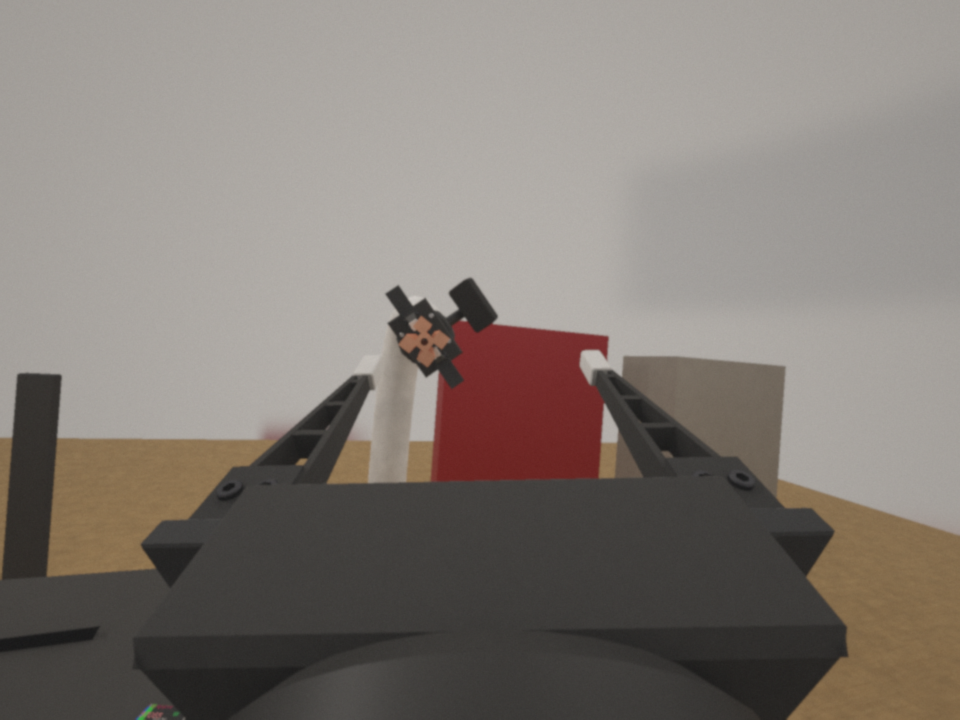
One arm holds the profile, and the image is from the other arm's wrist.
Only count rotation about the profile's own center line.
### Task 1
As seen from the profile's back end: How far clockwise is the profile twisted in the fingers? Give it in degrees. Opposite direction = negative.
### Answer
17
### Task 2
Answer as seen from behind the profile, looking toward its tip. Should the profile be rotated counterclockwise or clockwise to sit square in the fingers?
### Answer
counterclockwise
